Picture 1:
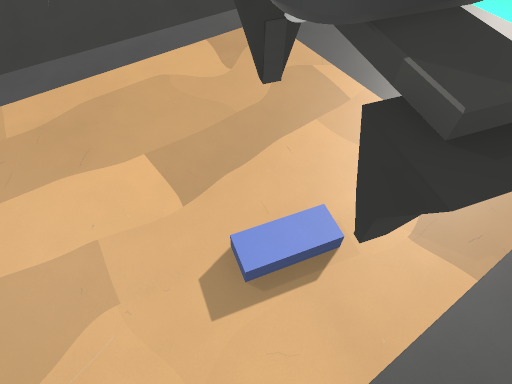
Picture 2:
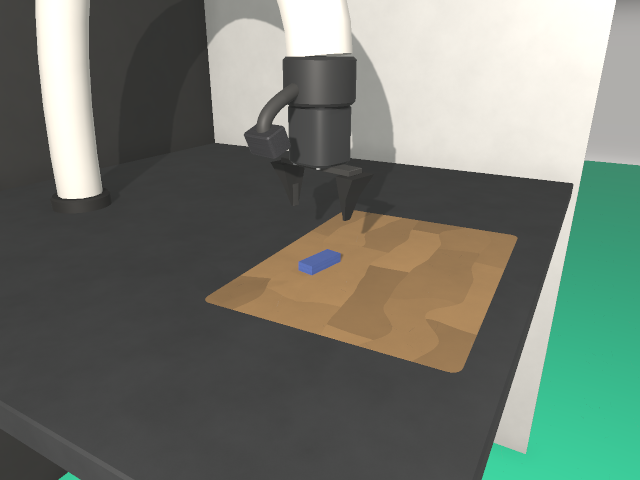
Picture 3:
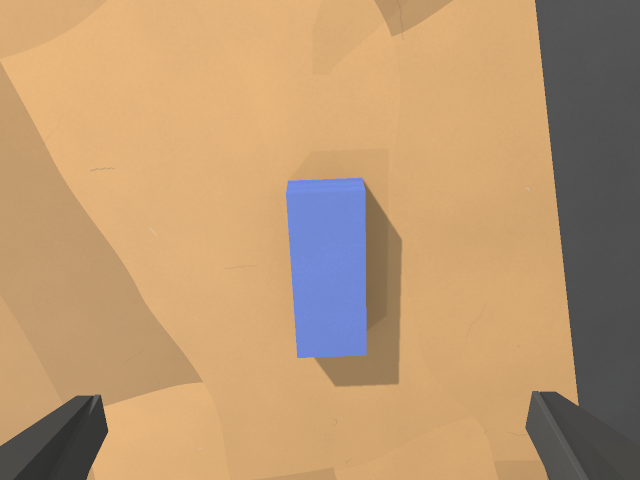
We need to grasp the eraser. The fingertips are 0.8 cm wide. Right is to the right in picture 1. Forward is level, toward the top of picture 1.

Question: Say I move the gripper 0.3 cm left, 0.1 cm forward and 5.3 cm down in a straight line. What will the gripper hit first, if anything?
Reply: Nothing
